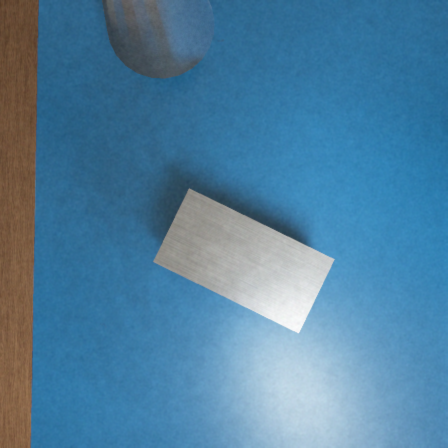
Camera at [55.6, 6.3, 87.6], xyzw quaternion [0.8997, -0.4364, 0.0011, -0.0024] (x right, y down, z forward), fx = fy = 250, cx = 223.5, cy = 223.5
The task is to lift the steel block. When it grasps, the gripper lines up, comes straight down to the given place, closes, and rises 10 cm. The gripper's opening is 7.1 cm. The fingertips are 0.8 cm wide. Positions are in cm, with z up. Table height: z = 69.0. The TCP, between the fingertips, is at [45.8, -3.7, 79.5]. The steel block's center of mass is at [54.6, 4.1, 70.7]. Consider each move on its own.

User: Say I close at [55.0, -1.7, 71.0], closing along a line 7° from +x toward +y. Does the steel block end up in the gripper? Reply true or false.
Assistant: false

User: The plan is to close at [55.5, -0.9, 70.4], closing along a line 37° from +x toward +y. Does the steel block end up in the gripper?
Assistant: No

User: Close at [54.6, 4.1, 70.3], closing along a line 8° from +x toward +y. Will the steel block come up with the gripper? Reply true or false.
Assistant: true

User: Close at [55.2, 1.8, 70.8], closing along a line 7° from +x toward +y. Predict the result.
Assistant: It swings in the fingers, since they grip too far from its center of mass.

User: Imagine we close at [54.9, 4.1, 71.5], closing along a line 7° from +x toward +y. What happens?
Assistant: It's held firmly, and lifts cleanly.

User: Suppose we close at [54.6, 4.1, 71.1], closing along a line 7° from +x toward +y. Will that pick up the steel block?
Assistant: Yes

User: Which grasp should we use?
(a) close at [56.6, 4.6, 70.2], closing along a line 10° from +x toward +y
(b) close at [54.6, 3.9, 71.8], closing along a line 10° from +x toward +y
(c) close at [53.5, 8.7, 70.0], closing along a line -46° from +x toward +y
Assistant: (b)

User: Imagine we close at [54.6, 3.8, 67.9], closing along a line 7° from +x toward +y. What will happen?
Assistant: A finger hits the table on the way in.

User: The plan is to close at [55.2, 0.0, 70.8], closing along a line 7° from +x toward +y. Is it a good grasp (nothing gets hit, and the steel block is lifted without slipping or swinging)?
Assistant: No

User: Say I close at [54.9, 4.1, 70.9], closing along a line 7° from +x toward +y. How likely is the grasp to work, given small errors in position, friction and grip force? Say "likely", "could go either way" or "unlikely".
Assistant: likely
